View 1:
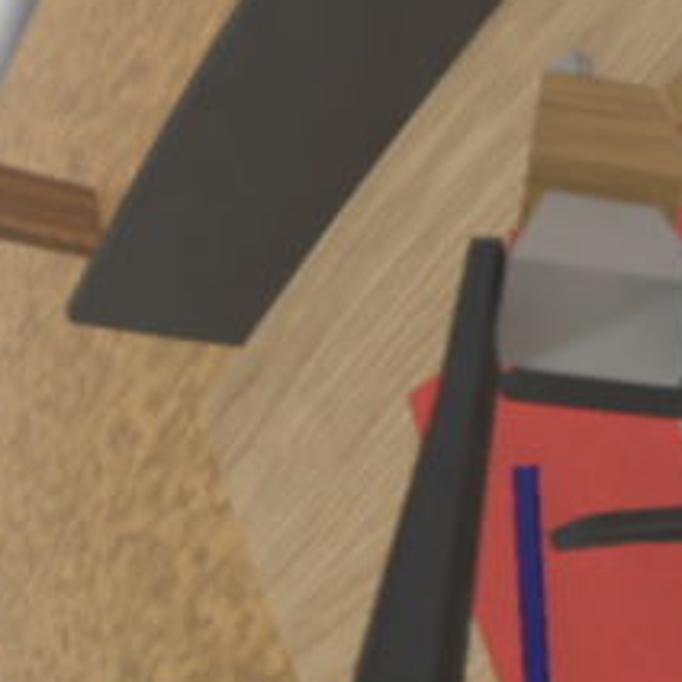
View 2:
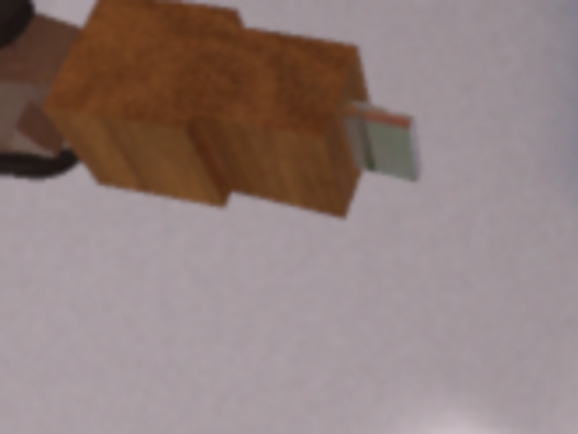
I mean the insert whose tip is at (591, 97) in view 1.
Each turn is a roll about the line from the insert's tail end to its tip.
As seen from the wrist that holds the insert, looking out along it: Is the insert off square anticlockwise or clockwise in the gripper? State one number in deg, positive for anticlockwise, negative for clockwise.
-11
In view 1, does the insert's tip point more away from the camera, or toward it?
Away
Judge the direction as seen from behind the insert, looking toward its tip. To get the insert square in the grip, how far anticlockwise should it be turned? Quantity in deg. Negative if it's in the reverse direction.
11
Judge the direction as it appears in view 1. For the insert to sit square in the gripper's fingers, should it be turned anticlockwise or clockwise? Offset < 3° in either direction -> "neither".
Anticlockwise
